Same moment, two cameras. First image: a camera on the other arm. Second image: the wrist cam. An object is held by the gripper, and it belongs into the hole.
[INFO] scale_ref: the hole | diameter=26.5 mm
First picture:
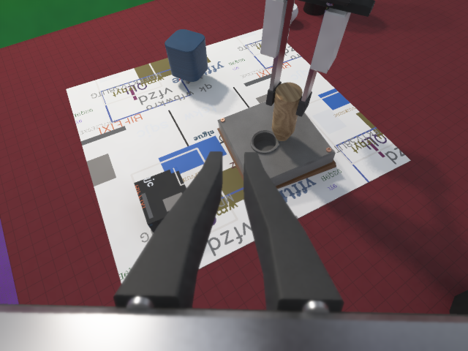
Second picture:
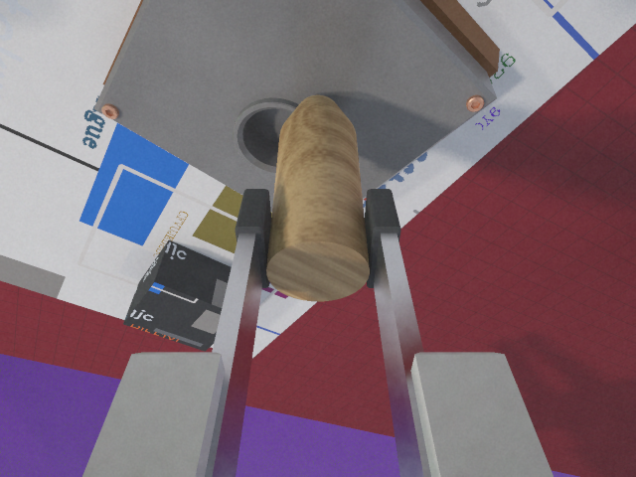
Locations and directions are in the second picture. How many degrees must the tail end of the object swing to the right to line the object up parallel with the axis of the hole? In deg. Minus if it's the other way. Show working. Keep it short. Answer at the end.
Tip at [318, 114]
50 mm back along its center line: [318, 219]
If it were straight, that would be at [306, 219]
The difference has a component of 11.1 px to the right
At about 3.68 px/mm, that's 11.1 / 3.68 = 3.0 mm
Its tail end leans asin(3.0 / 50) = 3° that way, so its tip points to the left
So: -3
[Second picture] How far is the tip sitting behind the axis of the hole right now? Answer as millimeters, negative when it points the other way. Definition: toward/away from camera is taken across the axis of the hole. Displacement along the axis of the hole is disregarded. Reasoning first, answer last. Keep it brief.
The second picture: tip at [318, 114], hole at [277, 142]
The first picture: tip at [281, 135], hole at [264, 140]
Let g be the gap along the axis, d the offset away from the second picture's camera, and s the offset to the right in the second picture
s ≈ 12.9 mm
In the second picture it looks -12.6 mm out along the axis: 0.61 g + 0.79 d - 0.05 s = -12.6
In the first picture it looks 4.5 mm out along the axis: 0.6 g - 0.65 d - 0.47 s = 4.5
Solving: g = 0.7 mm, d = -15.6 mm
So: -15.6
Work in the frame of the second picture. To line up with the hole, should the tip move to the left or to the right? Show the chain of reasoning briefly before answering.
Tip at [318, 114], hole at [277, 142]
Gap along the axis ≈ 0.6 mm
Pushed straight in, it lands at [318, 113]
Its miss has a component of 35.8 px to the right
Scale that way ≈ 2.77 px/mm
Offset = 35.8 / 2.77 = 12.9 mm
So: Left
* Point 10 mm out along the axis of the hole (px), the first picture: [264, 135]
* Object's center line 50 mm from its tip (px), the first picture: [286, 105]
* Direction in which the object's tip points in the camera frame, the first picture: [0.05, 0.48, 0.88]
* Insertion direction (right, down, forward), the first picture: [0.11, 0.50, 0.86]
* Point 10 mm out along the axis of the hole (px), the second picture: [273, 159]
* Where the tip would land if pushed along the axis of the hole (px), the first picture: [281, 136]
